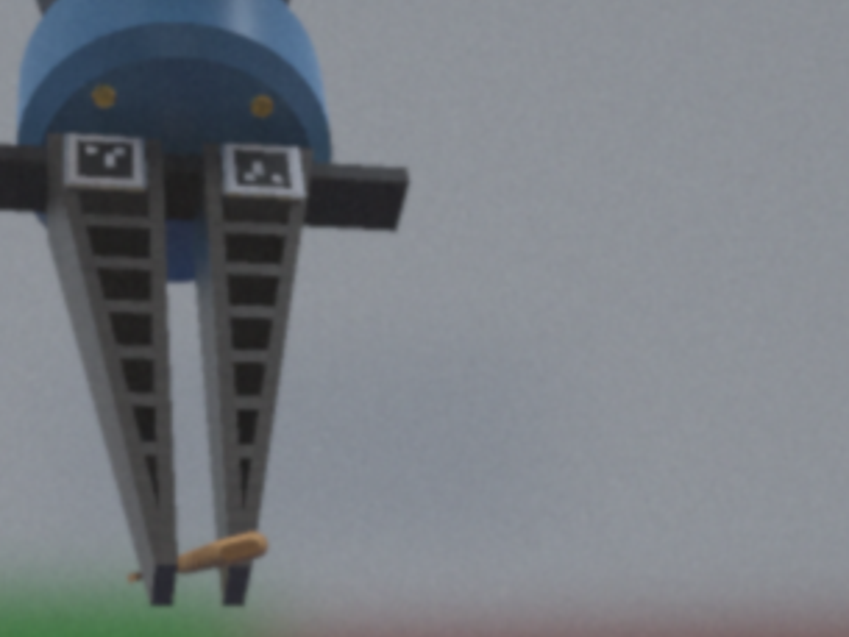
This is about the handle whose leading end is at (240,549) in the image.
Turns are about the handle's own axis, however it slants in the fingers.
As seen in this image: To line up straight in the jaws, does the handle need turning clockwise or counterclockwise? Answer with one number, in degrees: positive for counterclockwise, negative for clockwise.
-14
